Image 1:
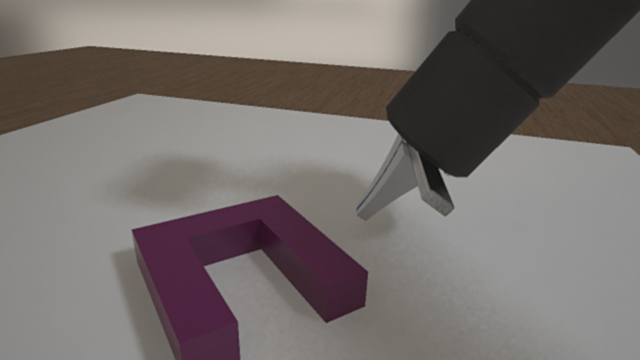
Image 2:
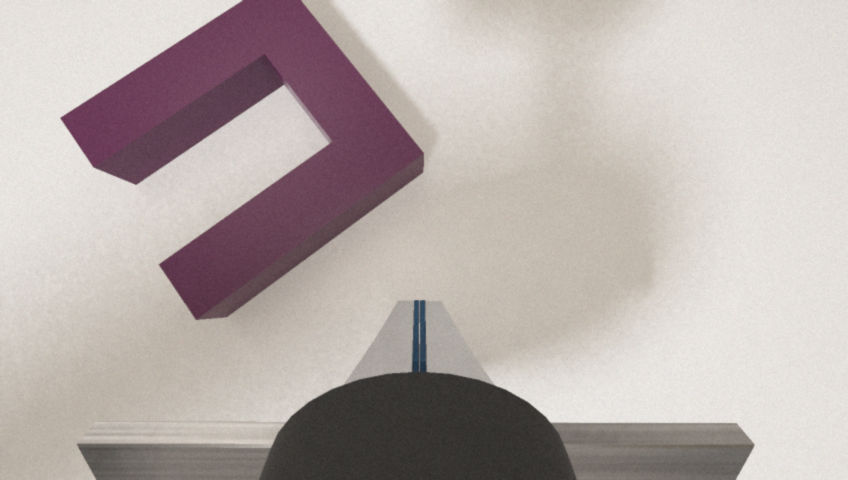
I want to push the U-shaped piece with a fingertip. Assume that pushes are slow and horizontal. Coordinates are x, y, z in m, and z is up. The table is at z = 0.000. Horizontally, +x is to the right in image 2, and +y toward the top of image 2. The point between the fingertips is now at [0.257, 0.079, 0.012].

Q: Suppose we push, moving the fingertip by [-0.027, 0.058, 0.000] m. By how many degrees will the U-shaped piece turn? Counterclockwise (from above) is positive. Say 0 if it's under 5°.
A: 14
